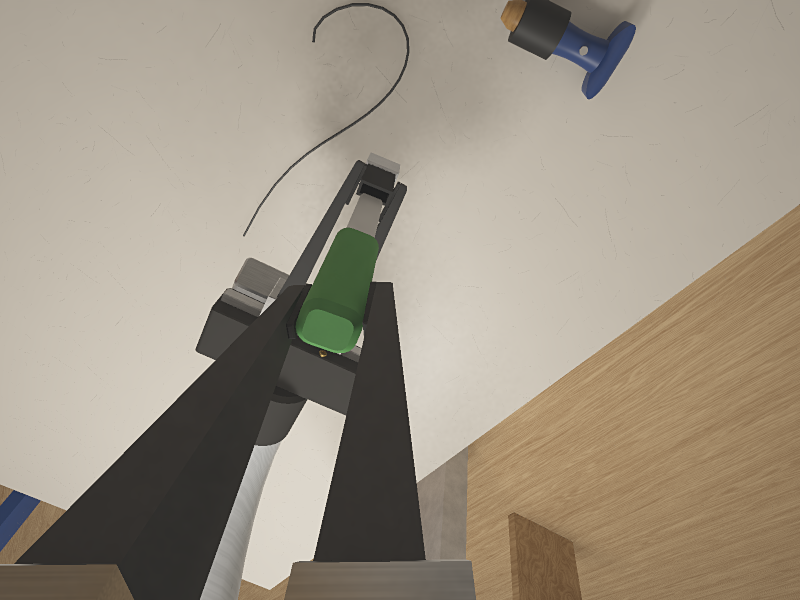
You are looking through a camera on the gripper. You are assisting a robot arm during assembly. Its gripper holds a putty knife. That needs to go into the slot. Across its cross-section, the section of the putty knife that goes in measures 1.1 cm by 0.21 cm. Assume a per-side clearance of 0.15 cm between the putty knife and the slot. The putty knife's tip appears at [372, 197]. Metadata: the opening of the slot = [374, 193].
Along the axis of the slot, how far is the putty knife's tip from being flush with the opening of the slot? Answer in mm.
Can't tell exactly from nearly end-on: probably 5 to 30 mm. A look from the side would settle it.

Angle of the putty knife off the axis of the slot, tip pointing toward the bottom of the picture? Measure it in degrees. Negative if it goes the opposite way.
0.1

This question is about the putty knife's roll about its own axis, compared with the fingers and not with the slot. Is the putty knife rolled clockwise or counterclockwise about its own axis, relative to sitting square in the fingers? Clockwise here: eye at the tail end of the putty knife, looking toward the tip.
Clockwise

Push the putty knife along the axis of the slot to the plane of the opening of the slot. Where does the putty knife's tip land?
[373, 193]

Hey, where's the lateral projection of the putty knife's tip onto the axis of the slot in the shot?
[373, 197]

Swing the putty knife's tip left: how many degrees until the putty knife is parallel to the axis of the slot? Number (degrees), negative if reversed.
0.3

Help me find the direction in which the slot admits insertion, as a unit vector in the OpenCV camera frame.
[0.02, -0.44, 0.90]

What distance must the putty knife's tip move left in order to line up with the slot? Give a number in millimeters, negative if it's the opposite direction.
-0.4

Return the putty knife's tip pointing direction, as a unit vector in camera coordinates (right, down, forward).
[0.03, -0.44, 0.90]

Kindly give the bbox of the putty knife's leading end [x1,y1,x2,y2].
[362, 192, 381, 202]
